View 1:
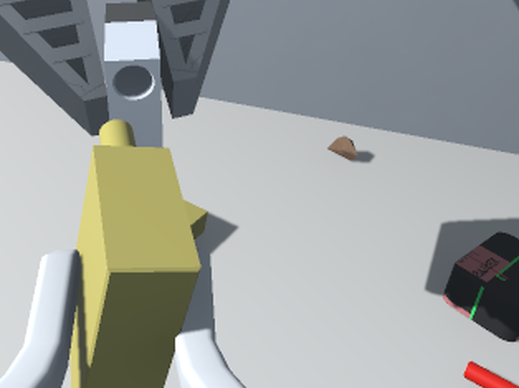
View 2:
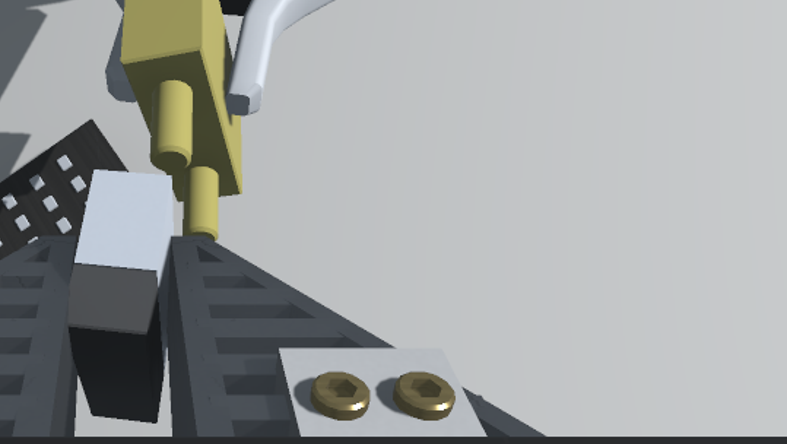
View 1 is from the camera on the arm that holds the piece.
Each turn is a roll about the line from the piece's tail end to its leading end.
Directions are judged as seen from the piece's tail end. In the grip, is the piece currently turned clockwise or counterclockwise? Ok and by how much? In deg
clockwise, 12.2°
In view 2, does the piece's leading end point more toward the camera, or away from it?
toward
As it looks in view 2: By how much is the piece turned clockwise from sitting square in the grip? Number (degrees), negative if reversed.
-12.2
